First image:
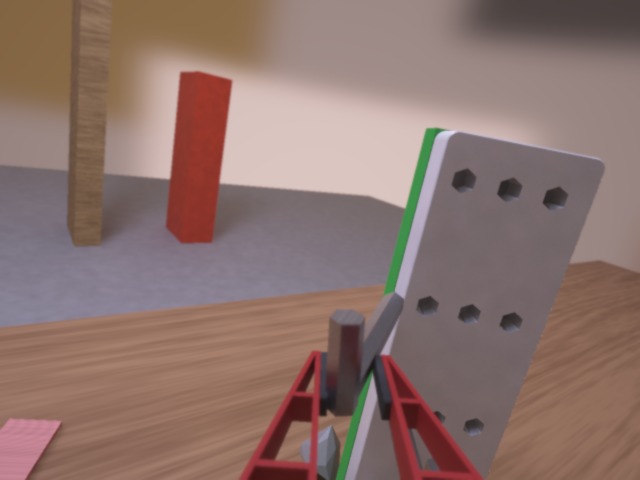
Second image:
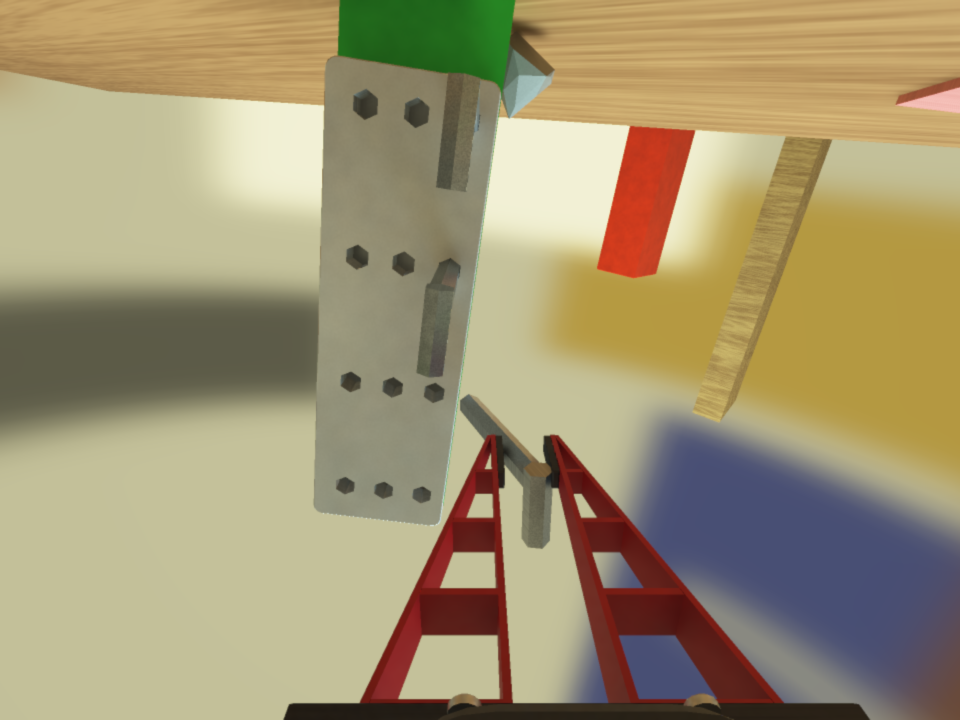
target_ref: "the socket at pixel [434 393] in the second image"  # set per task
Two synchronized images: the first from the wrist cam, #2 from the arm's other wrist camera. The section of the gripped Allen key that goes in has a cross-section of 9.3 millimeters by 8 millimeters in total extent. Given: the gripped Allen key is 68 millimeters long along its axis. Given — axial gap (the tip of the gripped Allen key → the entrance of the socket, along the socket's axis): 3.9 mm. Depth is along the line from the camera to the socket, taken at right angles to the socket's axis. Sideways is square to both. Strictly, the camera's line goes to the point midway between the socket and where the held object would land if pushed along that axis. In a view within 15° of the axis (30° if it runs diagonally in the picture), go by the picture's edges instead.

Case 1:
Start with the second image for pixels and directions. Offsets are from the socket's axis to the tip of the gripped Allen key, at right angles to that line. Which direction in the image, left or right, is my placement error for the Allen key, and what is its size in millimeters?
Right, 15 mm

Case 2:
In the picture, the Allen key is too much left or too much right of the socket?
Too much right

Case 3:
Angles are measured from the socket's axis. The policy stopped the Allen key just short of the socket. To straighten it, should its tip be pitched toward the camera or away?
Its tip should be pitched toward the camera.

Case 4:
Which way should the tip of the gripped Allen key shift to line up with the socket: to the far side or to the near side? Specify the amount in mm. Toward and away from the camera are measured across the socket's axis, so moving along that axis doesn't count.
Near side, 1 mm

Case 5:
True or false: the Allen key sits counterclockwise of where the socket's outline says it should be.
True.

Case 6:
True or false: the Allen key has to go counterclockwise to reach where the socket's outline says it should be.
False.

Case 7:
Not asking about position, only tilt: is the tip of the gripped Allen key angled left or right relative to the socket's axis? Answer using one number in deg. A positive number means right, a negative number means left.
-21.2
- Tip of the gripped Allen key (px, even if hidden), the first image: [394, 301]
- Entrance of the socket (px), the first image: [427, 306]
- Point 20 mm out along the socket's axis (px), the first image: [440, 329]
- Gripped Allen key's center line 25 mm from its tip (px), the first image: [378, 328]
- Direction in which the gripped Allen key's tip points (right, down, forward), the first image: [0.40, -0.24, 0.88]
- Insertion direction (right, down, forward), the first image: [0.04, -0.26, 0.97]
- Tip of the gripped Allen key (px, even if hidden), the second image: [468, 403]
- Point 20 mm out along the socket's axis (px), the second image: [429, 414]
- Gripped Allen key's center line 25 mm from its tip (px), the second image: [490, 428]
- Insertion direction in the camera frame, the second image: [0.00, -0.36, 0.93]
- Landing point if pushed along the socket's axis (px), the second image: [468, 399]
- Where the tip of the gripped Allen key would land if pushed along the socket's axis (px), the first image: [392, 297]
